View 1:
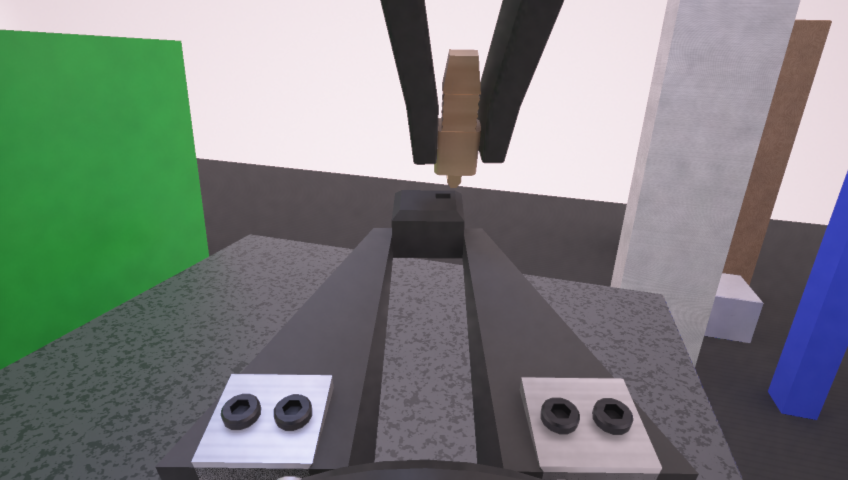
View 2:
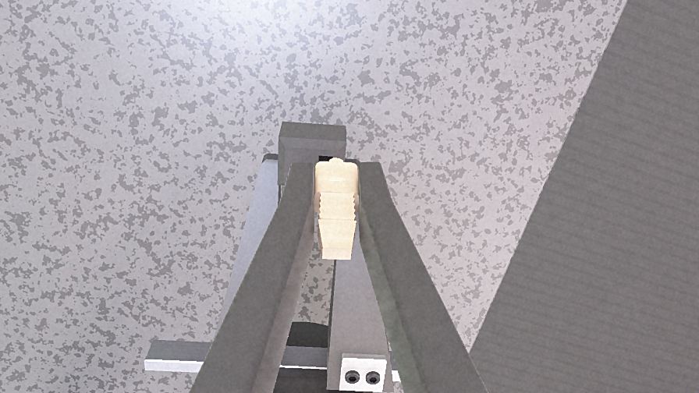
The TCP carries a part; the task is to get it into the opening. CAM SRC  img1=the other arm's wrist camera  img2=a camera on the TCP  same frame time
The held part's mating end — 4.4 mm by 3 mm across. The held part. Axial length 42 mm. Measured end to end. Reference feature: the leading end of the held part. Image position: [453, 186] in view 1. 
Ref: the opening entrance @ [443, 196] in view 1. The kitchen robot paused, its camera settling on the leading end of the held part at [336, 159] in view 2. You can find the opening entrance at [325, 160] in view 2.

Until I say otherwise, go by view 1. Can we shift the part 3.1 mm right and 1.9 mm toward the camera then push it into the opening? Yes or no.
No. That move goes the wrong way. Swing the part's back end 9° away from the camera, pivoting on its tip. Shift the part 3.1 mm left and 1.9 mm toward the camera. Then push it straight in.
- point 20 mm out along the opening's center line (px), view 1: [444, 135]
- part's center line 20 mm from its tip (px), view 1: [457, 130]
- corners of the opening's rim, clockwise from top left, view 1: [435, 193], [450, 193], [450, 198], [435, 198]
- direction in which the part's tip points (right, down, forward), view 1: [-0.02, 0.73, 0.68]
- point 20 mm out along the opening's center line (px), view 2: [324, 190]
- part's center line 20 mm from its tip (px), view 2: [336, 199]
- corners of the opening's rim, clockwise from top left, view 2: [318, 155], [333, 156], [332, 165], [318, 164]
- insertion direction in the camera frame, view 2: [-0.02, -0.48, 0.87]
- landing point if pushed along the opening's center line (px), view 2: [336, 156]
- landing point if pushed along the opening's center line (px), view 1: [453, 193]
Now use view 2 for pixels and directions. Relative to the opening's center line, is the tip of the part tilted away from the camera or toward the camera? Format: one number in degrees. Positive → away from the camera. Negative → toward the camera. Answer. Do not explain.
-9
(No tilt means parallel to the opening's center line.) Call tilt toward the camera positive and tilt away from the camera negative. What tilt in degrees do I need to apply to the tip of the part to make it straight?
-9°
